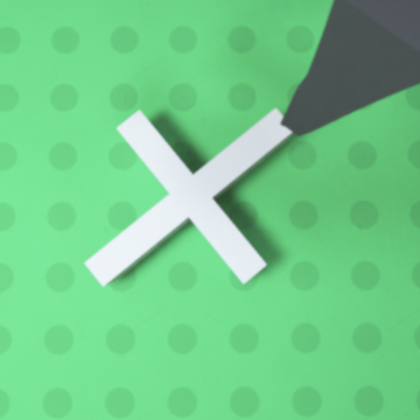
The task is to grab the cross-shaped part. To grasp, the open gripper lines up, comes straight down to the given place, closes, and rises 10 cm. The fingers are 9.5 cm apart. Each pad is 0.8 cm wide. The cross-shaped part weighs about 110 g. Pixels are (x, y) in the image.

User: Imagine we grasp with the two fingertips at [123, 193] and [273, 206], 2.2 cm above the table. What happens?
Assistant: It's held firmly, and lifts cleanly.
